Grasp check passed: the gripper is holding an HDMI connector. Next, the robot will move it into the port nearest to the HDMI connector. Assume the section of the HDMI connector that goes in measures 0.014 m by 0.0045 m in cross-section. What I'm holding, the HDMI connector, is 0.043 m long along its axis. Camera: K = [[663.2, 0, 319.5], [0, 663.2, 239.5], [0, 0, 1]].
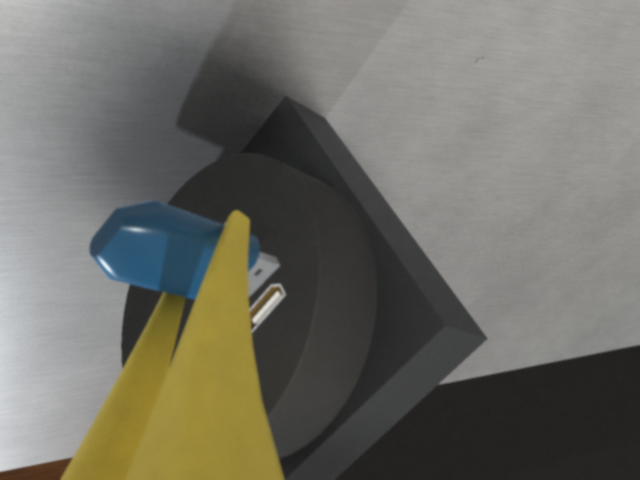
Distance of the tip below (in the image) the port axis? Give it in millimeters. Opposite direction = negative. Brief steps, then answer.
Tip at (259, 277), port at (263, 306)
Gap along the axis ≈ 8.2 mm
Pushed straight in, it lands at (283, 284)
Its miss has a component of 26.7 px toward the top of the picture
Scale that way ≈ 3.89 px/mm
Offset = 26.7 / 3.89 = 6.9 mm
Answer: -6.9
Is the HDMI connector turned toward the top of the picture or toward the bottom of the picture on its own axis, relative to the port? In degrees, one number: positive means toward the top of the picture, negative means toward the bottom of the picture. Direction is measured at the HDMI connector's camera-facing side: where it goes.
-3
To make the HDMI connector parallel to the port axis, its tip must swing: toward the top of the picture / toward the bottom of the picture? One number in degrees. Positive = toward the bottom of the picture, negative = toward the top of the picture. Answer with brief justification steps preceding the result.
Tip at (259, 277)
30 mm back along its center line: (160, 248)
If it were straight, that would be at (157, 246)
The difference has a component of 0.8 px toward the bottom of the picture
At about 4.66 px/mm, that's 0.8 / 4.66 = 0.2 mm
Its tail end leans asin(0.2 / 30) = 0° that way
Answer: 0
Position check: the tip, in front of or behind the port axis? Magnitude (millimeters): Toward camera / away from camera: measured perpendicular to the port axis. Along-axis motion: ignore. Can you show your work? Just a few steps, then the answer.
Tip at (259, 277), port at (263, 306)
Gap along the axis ≈ 8.2 mm
Pushed straight in, it lands at (283, 284)
Its miss has a component of 13.2 px toward the viewer
Scale that way ≈ 2.56 px/mm
Offset = 13.2 / 2.56 = 5.2 mm
Answer: In front, 5.2 mm
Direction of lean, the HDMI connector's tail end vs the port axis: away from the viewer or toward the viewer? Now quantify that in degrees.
Toward, 3 degrees
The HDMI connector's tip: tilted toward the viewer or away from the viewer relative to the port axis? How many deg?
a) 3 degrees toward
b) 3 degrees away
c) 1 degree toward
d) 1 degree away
b
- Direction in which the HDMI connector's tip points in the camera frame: [0.64, 0.25, 0.72]
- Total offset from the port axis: 8.6 mm
